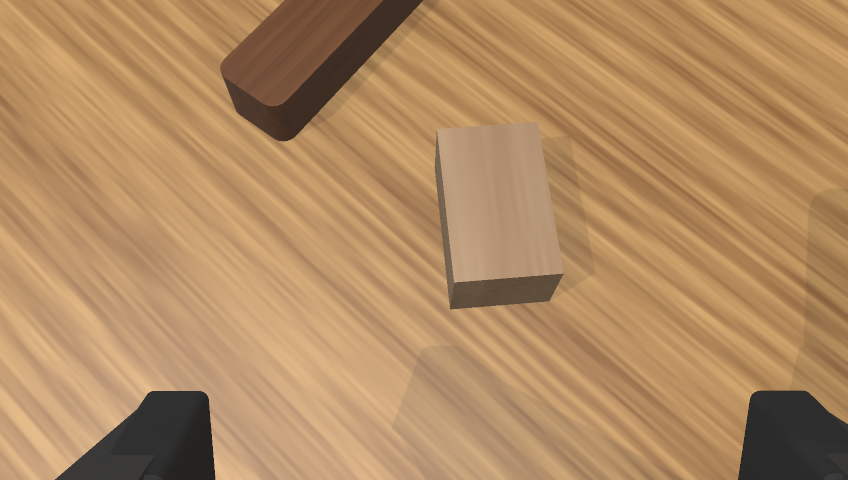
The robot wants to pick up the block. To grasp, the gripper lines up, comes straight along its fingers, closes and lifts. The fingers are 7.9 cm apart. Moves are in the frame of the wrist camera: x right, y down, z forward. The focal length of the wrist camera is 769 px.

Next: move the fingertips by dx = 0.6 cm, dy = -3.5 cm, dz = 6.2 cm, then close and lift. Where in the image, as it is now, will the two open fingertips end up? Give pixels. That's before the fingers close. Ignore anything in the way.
(313, 221) and (656, 222)

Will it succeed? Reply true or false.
true
